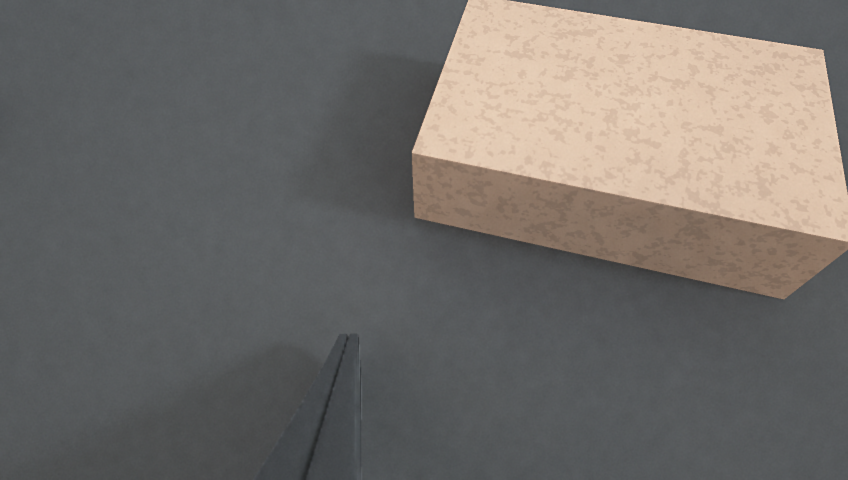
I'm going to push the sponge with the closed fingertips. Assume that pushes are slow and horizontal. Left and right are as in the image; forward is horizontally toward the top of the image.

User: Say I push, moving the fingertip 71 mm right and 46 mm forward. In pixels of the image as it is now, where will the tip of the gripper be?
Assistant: [625, 195]

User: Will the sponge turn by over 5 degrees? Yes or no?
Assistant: Yes
